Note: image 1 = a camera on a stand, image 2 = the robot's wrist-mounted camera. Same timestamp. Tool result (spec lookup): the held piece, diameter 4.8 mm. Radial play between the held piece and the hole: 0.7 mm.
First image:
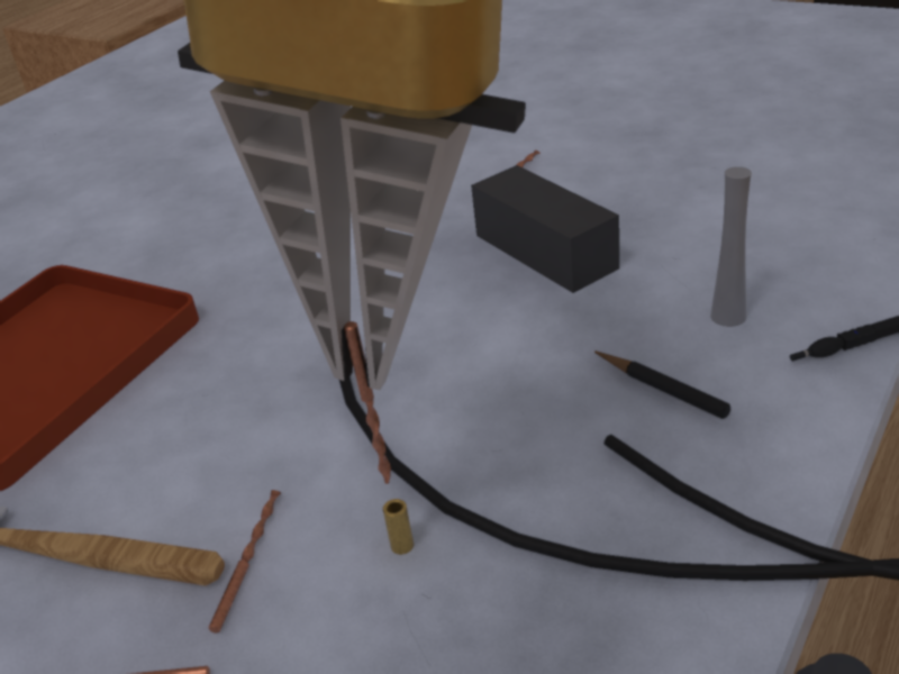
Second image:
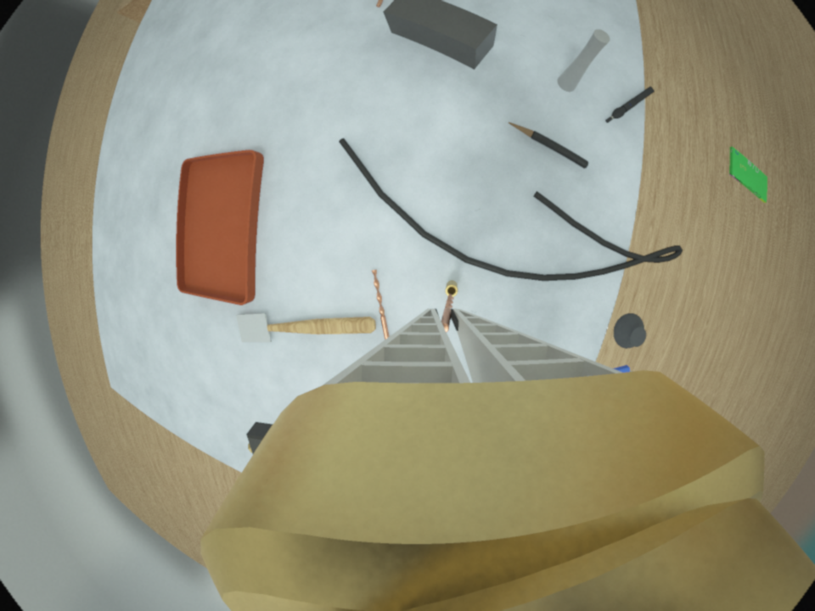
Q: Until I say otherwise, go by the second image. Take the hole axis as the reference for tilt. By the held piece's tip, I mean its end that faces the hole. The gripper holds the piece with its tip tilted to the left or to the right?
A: The tip is tilted to the right.
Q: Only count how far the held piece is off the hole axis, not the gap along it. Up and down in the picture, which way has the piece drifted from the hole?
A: Down
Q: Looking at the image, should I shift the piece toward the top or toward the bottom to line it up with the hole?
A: Shift it toward the top of the image.
